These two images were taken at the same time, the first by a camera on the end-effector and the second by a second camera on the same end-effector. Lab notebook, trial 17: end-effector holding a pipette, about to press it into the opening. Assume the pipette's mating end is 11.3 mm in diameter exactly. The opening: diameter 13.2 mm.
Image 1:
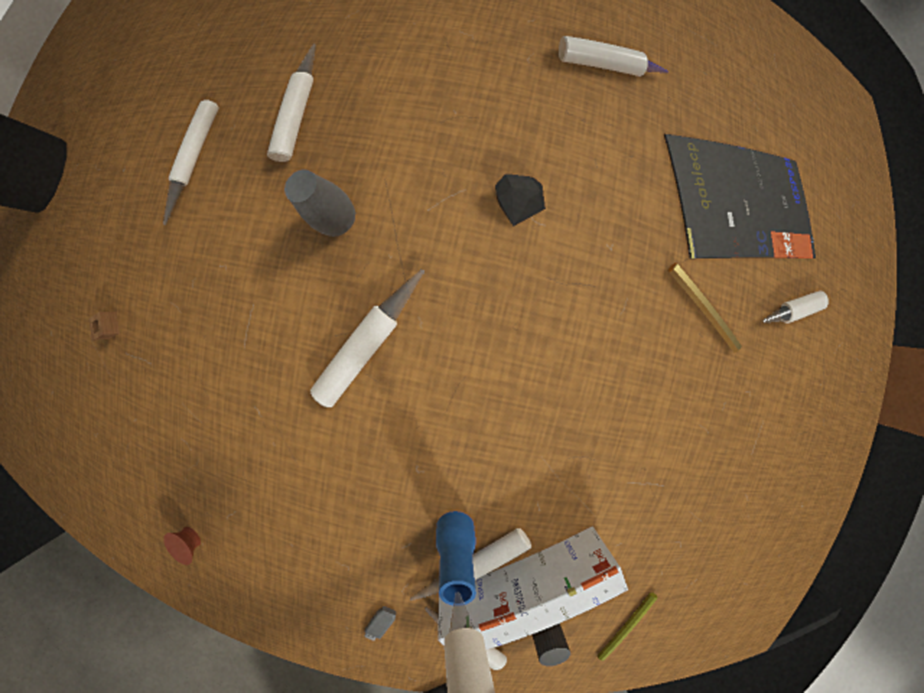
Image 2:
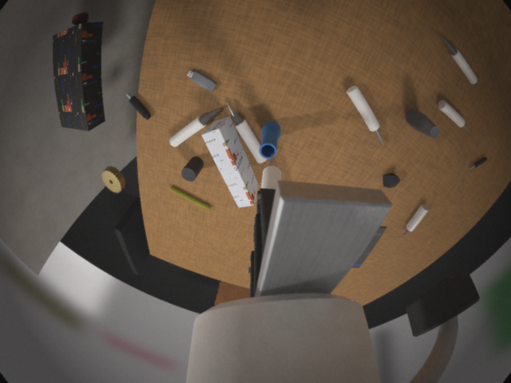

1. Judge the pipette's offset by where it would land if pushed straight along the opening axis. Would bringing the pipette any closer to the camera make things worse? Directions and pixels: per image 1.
Yes
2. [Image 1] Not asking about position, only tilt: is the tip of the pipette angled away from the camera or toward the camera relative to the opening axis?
away
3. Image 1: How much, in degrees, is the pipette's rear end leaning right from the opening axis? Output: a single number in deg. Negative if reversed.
3
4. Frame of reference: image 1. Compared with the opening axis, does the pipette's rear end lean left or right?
right
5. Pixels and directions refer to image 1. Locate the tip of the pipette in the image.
(457, 594)
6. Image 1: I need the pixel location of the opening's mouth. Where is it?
(457, 593)
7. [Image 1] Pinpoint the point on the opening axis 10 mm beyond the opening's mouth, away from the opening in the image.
(458, 608)
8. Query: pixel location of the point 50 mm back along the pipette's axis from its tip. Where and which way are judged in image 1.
(469, 680)
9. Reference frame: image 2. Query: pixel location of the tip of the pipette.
(272, 154)
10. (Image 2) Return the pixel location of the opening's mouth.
(267, 151)
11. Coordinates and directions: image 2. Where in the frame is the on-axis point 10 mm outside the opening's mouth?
(267, 156)
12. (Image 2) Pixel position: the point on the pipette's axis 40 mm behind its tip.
(271, 181)
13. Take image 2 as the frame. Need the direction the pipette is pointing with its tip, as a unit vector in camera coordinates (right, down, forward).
[0.09, -0.67, 0.74]
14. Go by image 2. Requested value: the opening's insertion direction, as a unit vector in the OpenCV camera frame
[0.13, -0.62, 0.77]
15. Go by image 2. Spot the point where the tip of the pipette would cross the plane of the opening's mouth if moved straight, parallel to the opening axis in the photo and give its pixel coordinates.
(272, 151)
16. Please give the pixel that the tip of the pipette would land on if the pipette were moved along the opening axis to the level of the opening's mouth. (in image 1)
(457, 586)
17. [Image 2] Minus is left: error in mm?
4.8 mm
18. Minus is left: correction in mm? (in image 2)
-4.8 mm
